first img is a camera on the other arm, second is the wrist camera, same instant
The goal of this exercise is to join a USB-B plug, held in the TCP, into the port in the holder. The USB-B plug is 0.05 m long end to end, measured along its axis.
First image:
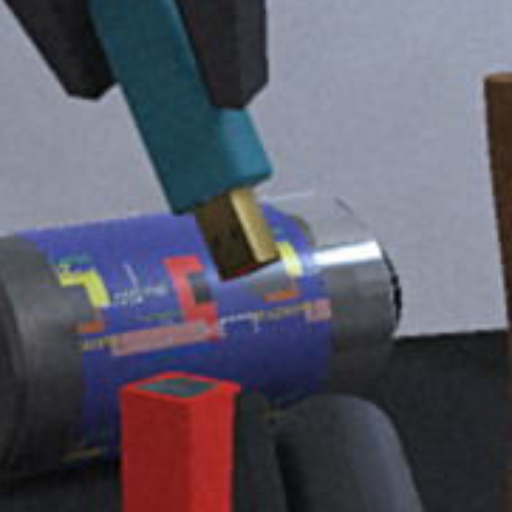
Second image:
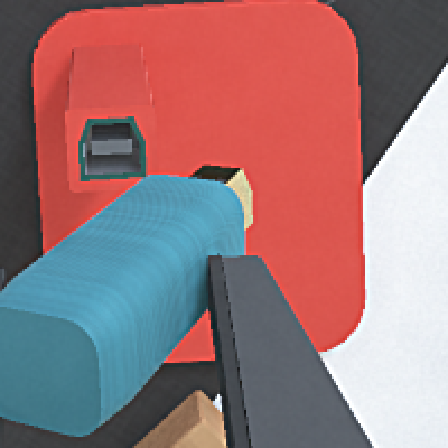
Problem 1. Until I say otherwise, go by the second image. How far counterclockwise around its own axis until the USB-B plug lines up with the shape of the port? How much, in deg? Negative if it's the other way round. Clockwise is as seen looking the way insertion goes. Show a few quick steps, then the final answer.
Across its leading end, its midline runs from [223, 165] to [225, 217]
Matched to the port, that would run from [223, 165] to [225, 217]
So it's rolled about 0°
Answer: 0
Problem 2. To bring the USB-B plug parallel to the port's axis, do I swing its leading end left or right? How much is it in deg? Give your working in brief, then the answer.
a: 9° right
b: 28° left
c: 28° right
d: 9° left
Leading end at [224, 191]
30 mm back along its center line: [128, 283]
If it were straight, that would be at [258, 290]
The difference has a component of 126.3 px left
At about 9.08 px/mm, that's 126.3 / 9.08 = 13.9 mm
Its rear end leans asin(13.9 / 30) = 28° that way, so its leading end points right
Answer: b
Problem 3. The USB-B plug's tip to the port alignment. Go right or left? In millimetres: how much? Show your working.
Leading end at [224, 191], port at [111, 148]
Gap along the axis ≈ 20.3 mm
Pushed straight in, it lands at [208, 145]
Its miss has a component of 95.9 px right
Scale that way ≈ 6.4 px/mm
Offset = 95.9 / 6.4 = 15.0 mm
Answer: 15.0 mm left
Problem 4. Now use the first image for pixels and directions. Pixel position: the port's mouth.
[179, 386]
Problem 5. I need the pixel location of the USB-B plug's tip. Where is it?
[255, 269]
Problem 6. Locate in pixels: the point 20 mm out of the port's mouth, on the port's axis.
[177, 260]
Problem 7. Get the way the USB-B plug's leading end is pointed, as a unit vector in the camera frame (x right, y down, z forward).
[0.37, 0.91, -0.19]
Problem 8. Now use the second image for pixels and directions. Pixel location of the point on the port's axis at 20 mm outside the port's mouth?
[113, 194]
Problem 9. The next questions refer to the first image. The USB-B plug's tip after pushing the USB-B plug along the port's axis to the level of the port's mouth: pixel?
[256, 402]
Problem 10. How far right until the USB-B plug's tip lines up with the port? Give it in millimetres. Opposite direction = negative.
-11.7
